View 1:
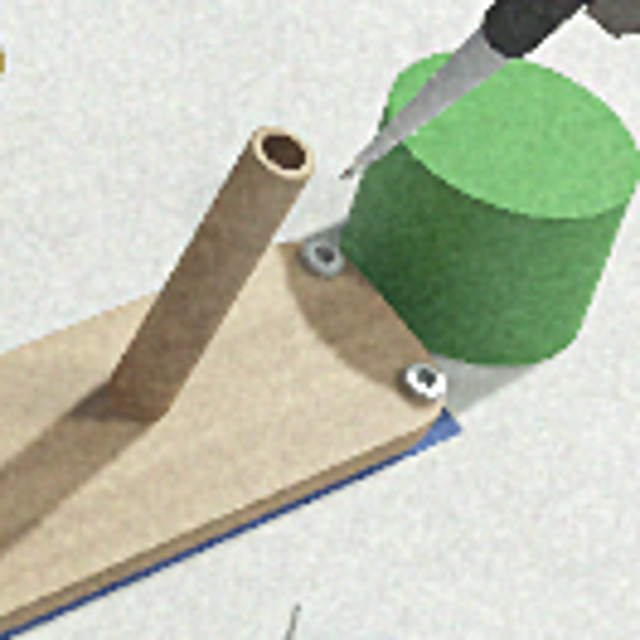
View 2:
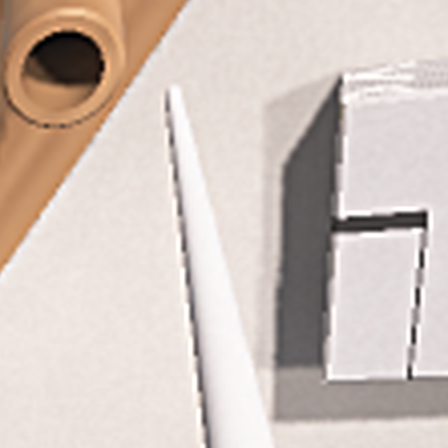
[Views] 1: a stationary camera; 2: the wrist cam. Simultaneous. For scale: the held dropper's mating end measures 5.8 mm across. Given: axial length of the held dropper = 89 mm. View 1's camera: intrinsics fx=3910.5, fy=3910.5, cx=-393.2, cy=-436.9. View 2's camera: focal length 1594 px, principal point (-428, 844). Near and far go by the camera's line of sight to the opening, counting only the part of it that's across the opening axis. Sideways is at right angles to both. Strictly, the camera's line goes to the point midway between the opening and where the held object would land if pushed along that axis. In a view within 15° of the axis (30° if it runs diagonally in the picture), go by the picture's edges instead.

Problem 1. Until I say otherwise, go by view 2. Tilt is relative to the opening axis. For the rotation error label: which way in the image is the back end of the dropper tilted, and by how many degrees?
Right, 4°

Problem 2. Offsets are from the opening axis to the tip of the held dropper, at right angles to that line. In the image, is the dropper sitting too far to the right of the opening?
Yes

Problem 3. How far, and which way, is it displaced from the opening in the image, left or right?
7.9 mm right

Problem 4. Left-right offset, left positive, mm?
-7.9 mm

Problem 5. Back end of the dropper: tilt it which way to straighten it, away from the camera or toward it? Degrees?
Toward the camera, 20°

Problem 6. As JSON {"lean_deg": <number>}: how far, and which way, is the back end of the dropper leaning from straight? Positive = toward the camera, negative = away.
{"lean_deg": -20}

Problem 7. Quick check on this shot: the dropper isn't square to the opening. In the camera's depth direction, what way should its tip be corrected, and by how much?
Away from the camera, 20°
